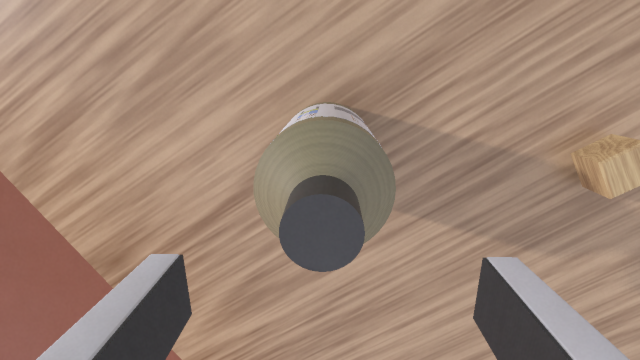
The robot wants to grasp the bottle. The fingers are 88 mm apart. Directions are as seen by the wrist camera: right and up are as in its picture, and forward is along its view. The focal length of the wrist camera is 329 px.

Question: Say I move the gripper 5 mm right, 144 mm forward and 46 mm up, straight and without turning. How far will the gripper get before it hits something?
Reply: About 123 mm

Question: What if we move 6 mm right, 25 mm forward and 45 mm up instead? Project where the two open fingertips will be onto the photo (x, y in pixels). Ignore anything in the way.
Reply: (231, 147) and (462, 146)

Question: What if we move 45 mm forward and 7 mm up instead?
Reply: (228, 236) and (427, 237)
